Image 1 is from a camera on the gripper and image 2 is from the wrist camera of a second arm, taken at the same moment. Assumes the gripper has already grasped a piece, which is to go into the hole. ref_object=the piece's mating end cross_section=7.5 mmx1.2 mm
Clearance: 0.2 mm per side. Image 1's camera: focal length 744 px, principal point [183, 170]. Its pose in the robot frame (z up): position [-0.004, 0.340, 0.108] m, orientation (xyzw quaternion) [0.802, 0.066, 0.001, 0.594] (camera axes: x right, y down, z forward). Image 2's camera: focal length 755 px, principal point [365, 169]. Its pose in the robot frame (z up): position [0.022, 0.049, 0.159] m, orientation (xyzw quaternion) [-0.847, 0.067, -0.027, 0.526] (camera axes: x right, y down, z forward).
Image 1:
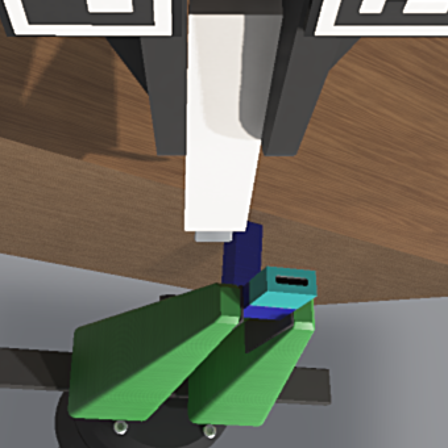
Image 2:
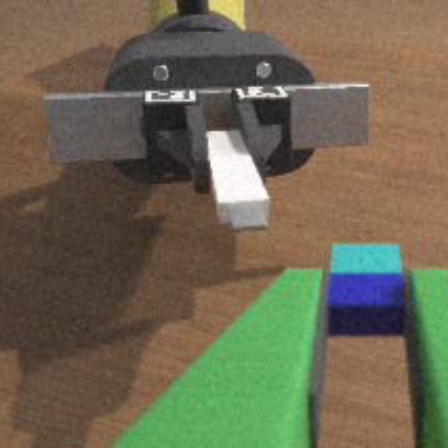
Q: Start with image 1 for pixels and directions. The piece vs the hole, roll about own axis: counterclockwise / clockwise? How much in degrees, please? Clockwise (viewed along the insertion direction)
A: 1 degree counterclockwise
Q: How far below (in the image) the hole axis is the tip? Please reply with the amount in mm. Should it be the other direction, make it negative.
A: -2
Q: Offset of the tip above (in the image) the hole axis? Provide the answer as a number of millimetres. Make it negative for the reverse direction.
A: 2
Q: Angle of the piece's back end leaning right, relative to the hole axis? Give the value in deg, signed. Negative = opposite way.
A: -15
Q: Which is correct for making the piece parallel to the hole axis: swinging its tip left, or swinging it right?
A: left
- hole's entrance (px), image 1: [291, 280]
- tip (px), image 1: [212, 238]
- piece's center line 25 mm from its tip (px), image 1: [217, 189]
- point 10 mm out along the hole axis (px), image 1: [309, 268]
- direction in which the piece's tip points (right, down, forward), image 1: [0.00, 0.43, 0.90]
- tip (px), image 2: [250, 228]
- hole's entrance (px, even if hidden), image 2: [365, 259]
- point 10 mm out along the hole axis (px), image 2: [365, 238]
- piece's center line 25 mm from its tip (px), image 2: [238, 191]
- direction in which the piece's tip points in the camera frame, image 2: [0.25, 0.29, -0.92]
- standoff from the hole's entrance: 18 mm
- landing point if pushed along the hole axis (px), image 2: [235, 265]
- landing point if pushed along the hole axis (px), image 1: [189, 266]
